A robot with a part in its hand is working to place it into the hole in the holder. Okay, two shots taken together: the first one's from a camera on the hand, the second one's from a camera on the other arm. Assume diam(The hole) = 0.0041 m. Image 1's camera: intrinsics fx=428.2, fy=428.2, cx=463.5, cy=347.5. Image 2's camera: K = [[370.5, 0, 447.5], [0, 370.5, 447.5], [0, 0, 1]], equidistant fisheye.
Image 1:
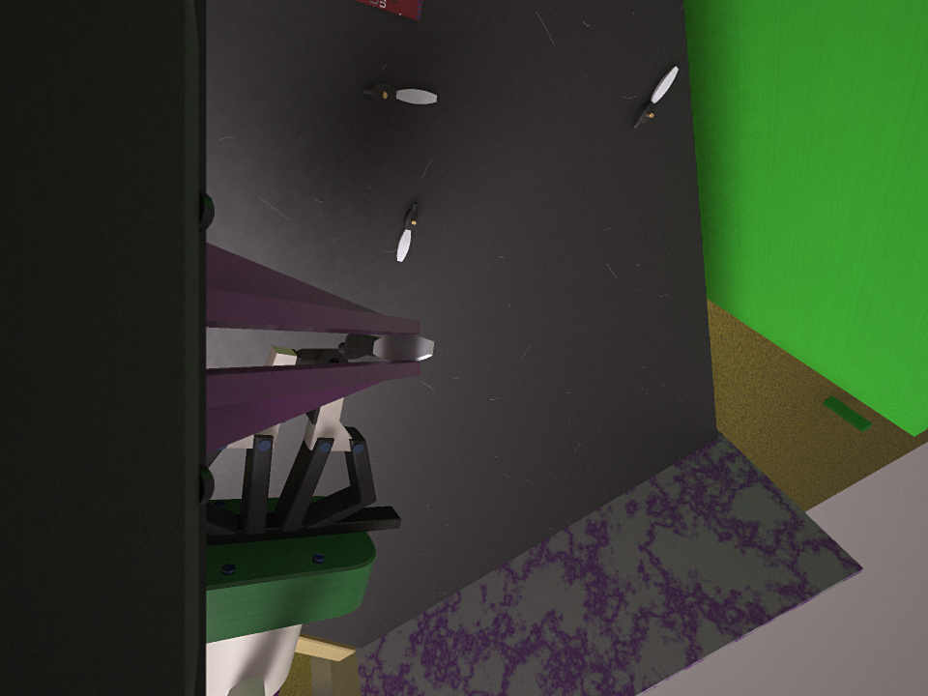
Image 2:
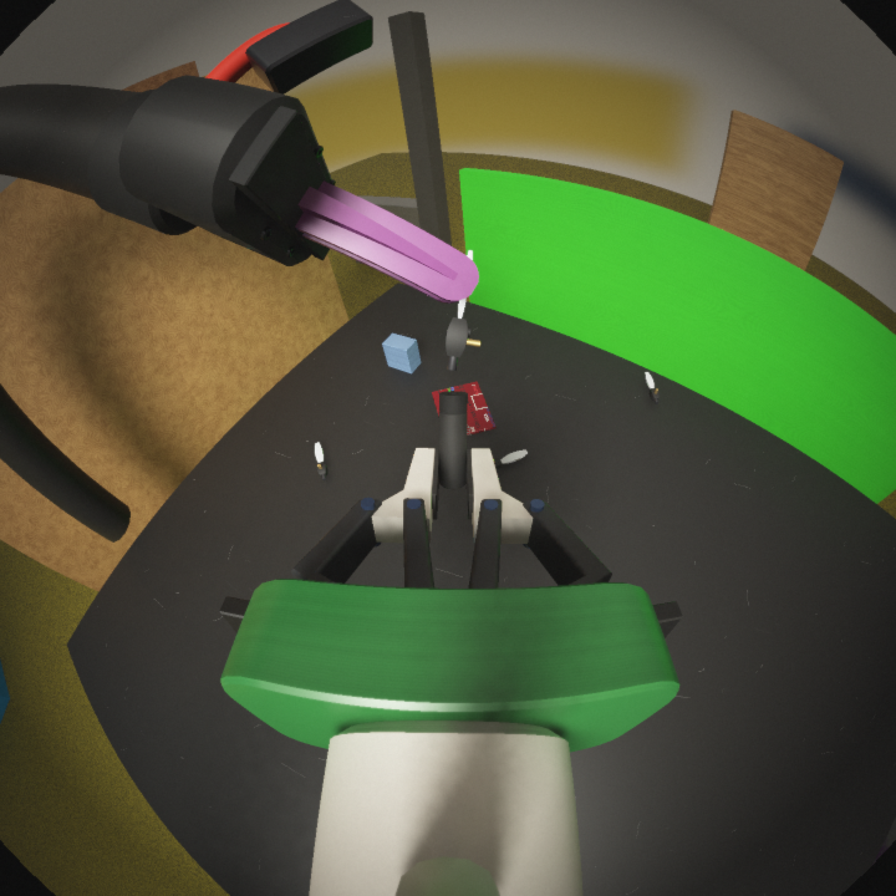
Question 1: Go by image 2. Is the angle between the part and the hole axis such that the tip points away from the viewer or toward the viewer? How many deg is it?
1 degree toward

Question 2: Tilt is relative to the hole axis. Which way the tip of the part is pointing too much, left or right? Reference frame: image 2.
It points too much to the left.

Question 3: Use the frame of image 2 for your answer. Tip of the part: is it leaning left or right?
Left.

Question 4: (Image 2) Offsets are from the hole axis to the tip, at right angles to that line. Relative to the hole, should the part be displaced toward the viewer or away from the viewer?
Toward the viewer

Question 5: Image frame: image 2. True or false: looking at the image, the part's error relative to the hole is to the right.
False

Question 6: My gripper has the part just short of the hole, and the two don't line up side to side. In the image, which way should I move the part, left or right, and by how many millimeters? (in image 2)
Right, 0.9 mm

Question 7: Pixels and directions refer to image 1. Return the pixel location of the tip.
(342, 347)

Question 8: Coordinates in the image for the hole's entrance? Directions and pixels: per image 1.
(334, 363)

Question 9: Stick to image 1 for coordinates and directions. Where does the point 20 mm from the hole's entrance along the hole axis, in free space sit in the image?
(355, 365)

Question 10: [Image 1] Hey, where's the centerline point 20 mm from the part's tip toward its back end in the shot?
(374, 347)

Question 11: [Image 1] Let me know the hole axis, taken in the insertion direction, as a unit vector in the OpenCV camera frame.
[-0.59, 0.00, 0.81]

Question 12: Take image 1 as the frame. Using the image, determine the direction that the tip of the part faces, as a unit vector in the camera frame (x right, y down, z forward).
[-0.70, 0.00, 0.71]

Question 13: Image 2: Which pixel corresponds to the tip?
(451, 369)

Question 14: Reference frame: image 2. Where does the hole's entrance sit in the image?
(453, 393)

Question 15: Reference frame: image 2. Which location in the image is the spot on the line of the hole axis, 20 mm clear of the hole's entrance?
(453, 340)

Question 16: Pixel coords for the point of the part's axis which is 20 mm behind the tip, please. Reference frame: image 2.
(459, 319)

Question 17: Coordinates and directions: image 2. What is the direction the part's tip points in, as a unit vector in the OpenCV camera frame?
[-0.15, 0.94, 0.29]

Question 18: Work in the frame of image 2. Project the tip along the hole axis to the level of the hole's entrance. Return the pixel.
(451, 390)

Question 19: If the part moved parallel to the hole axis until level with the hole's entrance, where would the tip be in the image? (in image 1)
(334, 347)

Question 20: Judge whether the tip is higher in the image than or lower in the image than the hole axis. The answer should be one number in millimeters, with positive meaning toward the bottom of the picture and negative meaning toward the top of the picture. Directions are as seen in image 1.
-5.6
